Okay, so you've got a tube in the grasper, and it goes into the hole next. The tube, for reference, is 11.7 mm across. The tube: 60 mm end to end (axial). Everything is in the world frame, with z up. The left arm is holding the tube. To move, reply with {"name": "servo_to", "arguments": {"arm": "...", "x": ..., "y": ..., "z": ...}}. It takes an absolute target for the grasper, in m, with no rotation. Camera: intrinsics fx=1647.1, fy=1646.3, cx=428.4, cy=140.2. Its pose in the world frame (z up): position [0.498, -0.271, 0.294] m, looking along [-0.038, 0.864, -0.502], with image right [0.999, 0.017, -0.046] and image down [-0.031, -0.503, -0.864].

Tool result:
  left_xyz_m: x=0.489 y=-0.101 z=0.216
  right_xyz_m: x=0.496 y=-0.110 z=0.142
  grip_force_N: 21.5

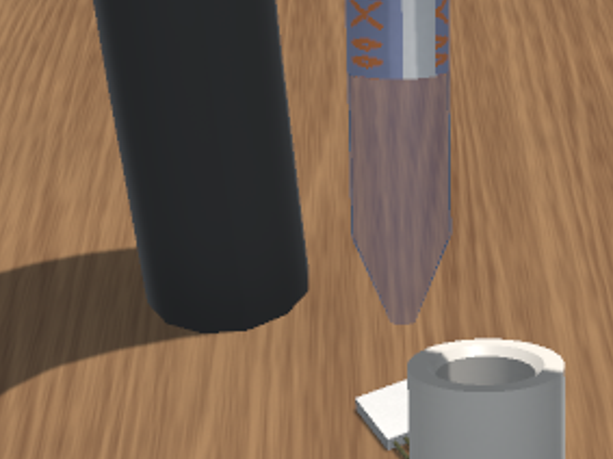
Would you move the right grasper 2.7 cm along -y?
{"name": "servo_to", "arguments": {"arm": "right", "x": 0.496, "y": -0.137, "z": 0.142}}
